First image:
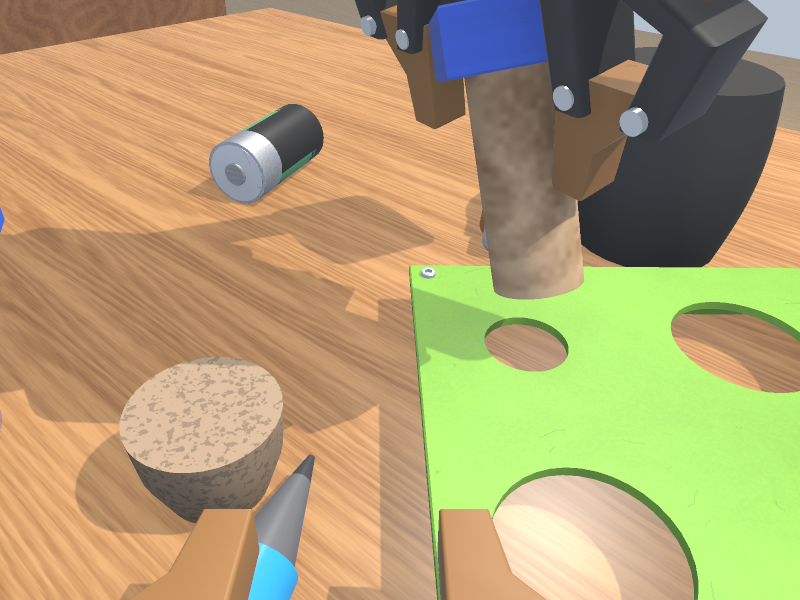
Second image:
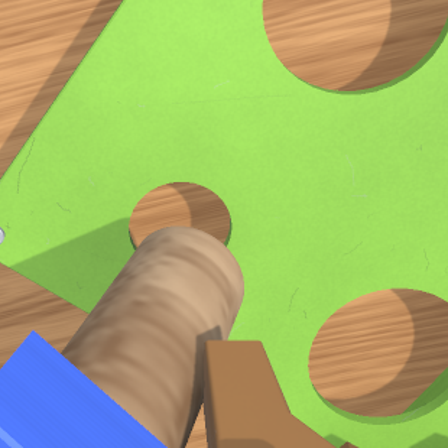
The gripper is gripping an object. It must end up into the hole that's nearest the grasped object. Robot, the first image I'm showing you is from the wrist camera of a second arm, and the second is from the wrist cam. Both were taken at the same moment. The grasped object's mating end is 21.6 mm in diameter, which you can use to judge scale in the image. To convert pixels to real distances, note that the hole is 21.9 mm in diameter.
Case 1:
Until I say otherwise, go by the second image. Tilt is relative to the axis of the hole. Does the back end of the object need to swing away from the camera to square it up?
Yes

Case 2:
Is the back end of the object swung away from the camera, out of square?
No

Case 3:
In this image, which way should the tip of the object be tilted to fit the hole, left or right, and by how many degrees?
Left, 21 degrees

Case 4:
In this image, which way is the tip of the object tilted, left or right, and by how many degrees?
Right, 21 degrees

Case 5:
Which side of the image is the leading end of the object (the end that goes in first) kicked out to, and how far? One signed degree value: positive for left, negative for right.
-21°
